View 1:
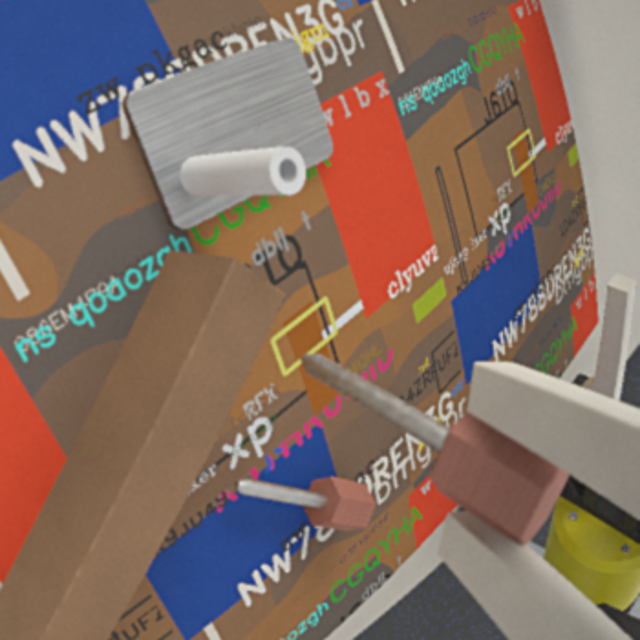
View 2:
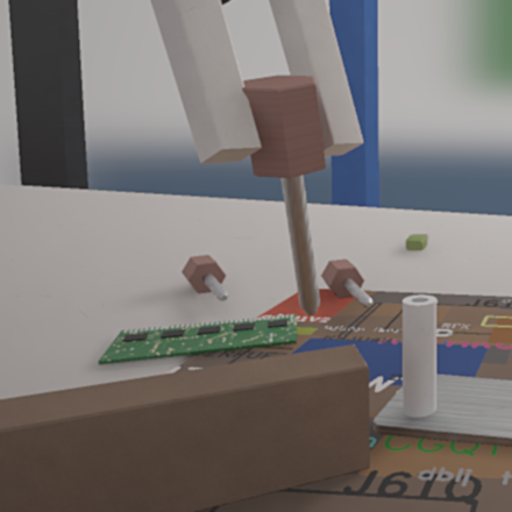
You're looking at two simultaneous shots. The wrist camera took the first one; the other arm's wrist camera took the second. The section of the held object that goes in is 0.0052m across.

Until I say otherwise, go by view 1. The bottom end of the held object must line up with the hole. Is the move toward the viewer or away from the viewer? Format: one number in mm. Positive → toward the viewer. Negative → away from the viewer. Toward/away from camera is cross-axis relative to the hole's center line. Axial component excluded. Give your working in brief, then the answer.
View 1: tip at [304, 358], hole at [288, 170]
View 2: tip at [311, 313], hole at [419, 300]
Let g be the gap along the axis, d the offset away from view 1's camera, and s the offset downward in view 1
s ≈ 42.3 mm
In view 1 it looks 1.6 mm out along the axis: 0.67 g + 0.73 d - 0.16 s = 1.6
In view 2 it looks -2.5 mm out along the axis: 0.96 g - 0.23 d - 0.19 s = -2.5
Solving: g = 7.0 mm, d = 5.1 mm
Answer: 5.1
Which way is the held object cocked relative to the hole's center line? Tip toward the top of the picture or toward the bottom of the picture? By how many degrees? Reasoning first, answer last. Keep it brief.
Tip at [304, 358]
50 mm back along its center line: [486, 466]
If it were straight, that would be at [487, 419]
The difference has a component of 53.4 px toward the bottom of the picture
At about 5.48 px/mm, that's 53.4 / 5.48 = 9.7 mm
Its rear end leans asin(9.7 / 50) = 11° that way, so its tip points toward the top of the picture
Answer: Up, 11°
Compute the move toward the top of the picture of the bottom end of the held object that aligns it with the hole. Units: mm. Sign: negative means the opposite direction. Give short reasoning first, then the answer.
Tip at [304, 358], hole at [288, 170]
Gap along the axis ≈ 7.1 mm
Pushed straight in, it lands at [284, 352]
Its miss has a component of 182.3 px toward the bottom of the picture
Scale that way ≈ 4.31 px/mm
Offset = 182.3 / 4.31 = 42.3 mm
Answer: 42.3
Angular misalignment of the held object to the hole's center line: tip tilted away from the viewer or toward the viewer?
Toward
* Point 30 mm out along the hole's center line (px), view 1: [388, 167]
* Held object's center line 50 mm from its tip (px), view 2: [286, 138]
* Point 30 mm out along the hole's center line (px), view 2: [419, 211]
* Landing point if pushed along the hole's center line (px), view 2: [311, 338]
